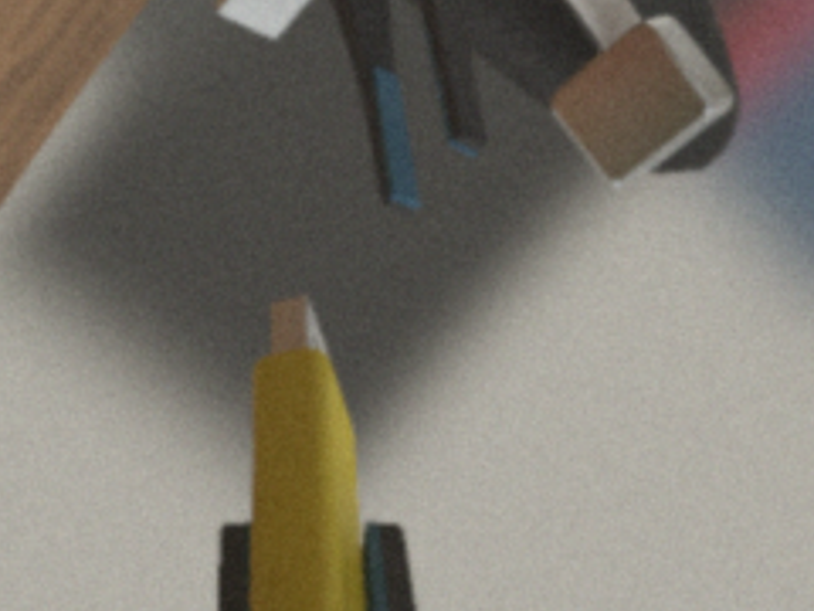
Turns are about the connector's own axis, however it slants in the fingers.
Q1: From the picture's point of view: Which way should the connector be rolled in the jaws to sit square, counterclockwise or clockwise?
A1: Clockwise
